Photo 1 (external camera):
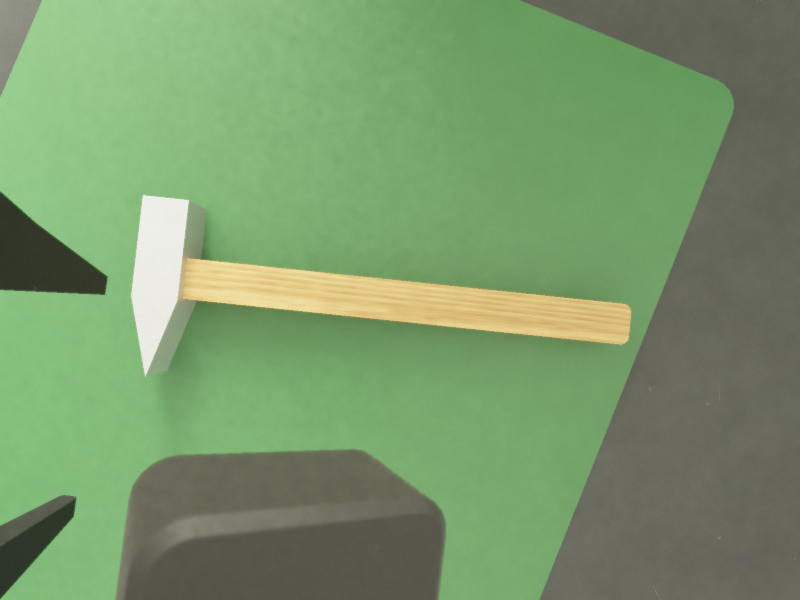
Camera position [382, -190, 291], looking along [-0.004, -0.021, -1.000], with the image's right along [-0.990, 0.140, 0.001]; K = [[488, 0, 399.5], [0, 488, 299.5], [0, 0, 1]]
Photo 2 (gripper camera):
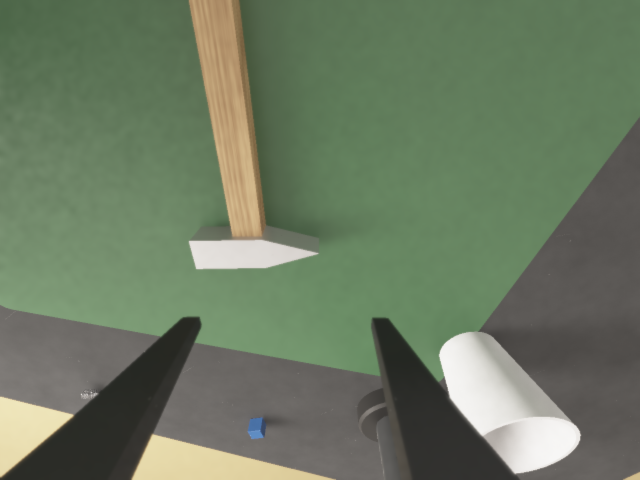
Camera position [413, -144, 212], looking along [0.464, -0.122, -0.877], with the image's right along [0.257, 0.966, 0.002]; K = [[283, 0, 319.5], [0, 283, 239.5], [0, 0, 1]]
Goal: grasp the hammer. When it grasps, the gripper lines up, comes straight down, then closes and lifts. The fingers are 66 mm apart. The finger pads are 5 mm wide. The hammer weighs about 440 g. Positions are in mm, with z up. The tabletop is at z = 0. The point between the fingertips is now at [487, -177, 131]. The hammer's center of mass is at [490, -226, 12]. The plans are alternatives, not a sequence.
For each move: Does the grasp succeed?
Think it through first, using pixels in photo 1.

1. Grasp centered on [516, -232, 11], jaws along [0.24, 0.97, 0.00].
Open fingertips: [151, 328] and [164, 214]
Their height above the table: 11 mm
Way in: a finger hits the hammer at [156, 209].
Answer: No

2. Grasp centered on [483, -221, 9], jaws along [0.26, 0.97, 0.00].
Open fingertips: [209, 338] and [224, 224]
Their height above the table: 9 mm
Way in: clear.
The fingers overlap it by 9 mm from their tips.
Width at the pads: 22 mm
Once gripped, the pads press on it head-on.
Weight: about 440 g
Center of mass: [203, 275], 9 mm horizontally from the middle of where it's gripped
The pads can hold that.
Answer: Yes
